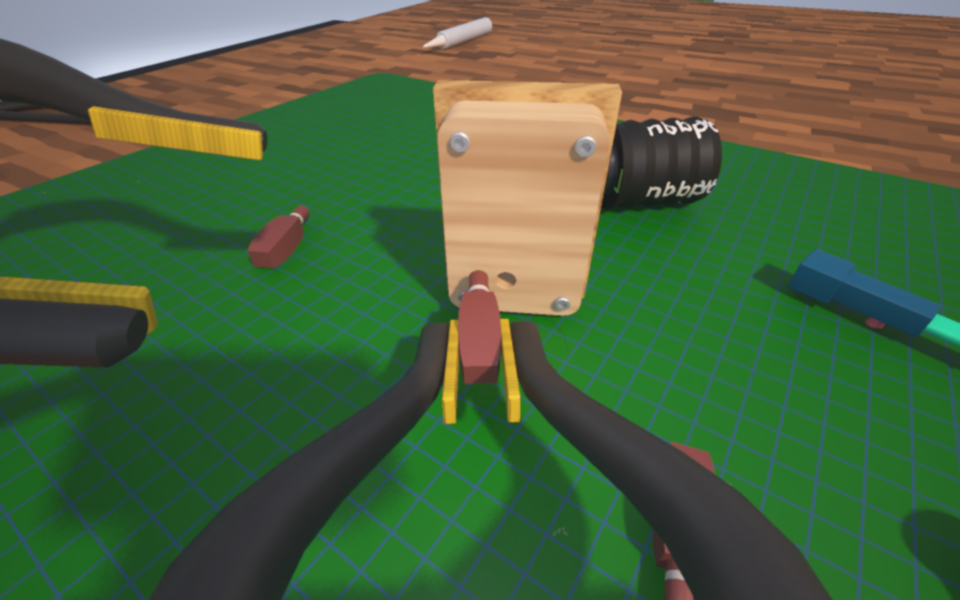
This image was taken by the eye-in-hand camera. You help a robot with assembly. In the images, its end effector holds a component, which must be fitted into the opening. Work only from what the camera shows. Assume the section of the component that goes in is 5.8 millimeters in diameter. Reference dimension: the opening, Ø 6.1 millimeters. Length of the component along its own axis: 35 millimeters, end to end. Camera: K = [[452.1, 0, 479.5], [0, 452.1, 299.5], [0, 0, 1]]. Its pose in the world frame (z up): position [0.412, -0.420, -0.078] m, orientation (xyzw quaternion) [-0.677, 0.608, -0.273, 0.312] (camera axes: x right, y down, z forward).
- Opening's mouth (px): [505, 280]
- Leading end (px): [478, 277]
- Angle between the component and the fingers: 20.2 degrees
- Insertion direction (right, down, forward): [0.11, -0.65, 0.75]
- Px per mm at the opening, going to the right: 3.3
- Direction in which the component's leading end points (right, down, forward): [-0.02, -0.70, 0.71]
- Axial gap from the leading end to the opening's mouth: 3.4 mm
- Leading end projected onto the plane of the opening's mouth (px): [479, 270]
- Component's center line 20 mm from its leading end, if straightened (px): [469, 324]

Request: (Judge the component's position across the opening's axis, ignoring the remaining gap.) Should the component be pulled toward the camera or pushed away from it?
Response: pushed

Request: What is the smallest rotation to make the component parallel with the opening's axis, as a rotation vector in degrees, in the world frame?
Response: [0, 4, -7]

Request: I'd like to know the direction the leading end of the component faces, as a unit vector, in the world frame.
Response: [0.99, 0.13, 0.06]

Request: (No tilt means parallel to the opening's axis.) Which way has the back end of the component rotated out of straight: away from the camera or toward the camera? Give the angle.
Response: Away from the camera, 2.7°

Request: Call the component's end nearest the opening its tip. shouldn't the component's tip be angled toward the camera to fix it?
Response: no

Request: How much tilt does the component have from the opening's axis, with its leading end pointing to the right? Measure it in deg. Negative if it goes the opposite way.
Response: -7.7

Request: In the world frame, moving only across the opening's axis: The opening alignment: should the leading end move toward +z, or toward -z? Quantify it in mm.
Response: -z, 3.3 mm

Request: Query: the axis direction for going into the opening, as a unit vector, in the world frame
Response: [1.00, 0.00, 0.00]
